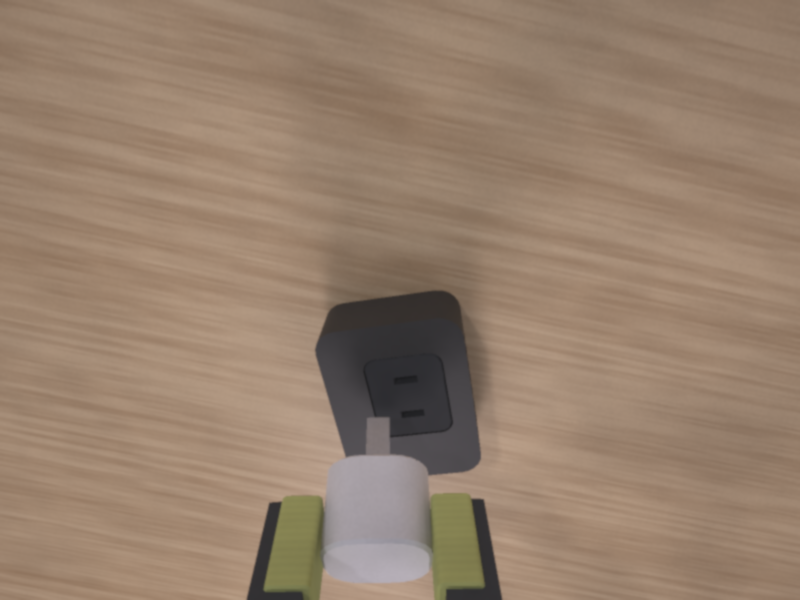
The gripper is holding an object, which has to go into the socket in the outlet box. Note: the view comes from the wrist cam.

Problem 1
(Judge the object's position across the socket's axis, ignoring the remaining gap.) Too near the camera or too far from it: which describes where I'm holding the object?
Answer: Too far from it.
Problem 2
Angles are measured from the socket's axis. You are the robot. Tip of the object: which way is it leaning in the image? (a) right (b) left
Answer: b
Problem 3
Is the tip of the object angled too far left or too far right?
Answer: Too far left
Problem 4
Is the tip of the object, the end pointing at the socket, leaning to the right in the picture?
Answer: No
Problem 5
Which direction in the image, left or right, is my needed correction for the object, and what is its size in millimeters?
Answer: Right, 8.0 mm
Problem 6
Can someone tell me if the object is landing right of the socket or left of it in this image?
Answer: It's landing left of it.
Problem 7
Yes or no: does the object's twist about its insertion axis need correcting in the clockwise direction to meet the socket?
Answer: No
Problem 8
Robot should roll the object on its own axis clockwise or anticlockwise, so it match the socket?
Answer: anticlockwise
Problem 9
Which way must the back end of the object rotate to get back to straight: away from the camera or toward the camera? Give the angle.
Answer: Toward the camera, 16.3°
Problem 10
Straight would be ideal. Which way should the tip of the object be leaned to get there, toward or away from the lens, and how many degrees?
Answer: Away from the lens, 16.3°
